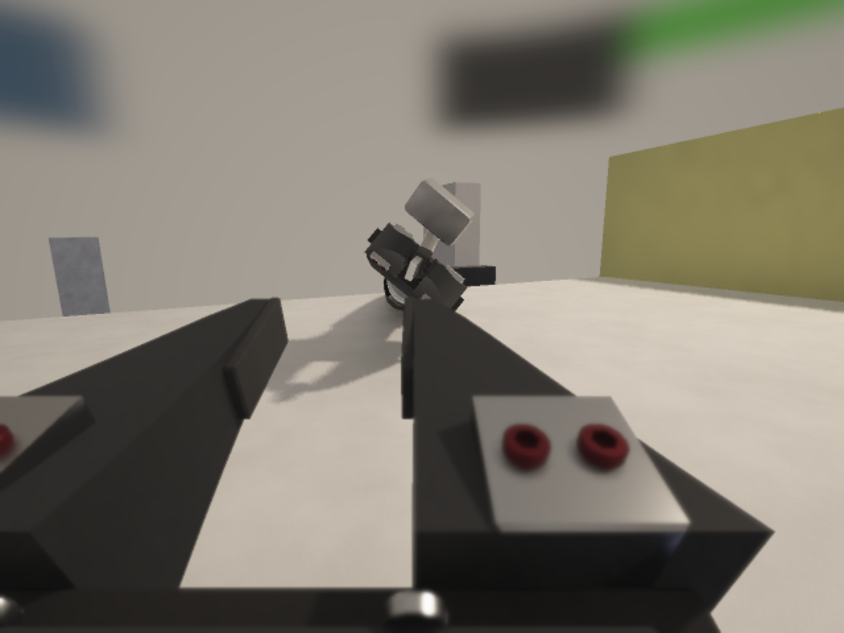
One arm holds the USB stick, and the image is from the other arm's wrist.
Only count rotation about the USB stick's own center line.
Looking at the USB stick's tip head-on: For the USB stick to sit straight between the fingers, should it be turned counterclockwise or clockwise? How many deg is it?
16° clockwise

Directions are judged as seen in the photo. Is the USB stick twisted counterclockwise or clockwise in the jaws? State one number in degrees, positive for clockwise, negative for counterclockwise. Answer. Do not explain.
-16

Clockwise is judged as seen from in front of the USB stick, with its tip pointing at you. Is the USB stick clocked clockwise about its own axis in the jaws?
No

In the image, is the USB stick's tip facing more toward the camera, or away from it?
Toward

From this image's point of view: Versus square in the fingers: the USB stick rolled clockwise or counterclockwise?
Counterclockwise
